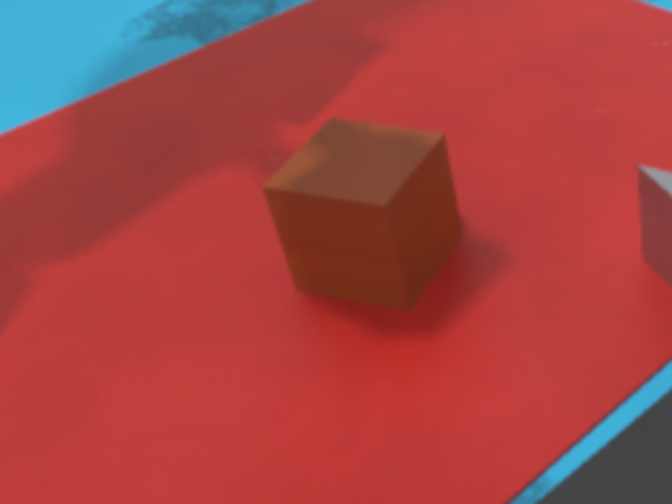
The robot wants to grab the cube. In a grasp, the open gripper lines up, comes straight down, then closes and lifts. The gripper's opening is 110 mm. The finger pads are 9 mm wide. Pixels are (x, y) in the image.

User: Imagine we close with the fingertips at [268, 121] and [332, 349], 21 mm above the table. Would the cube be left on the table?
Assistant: Yes.
